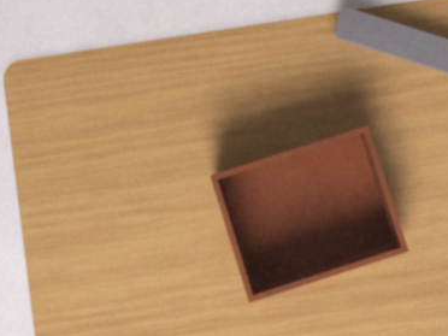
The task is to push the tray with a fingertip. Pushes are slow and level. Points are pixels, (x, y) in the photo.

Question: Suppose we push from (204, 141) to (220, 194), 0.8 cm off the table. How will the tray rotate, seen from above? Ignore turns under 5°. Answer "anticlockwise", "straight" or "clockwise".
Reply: anticlockwise
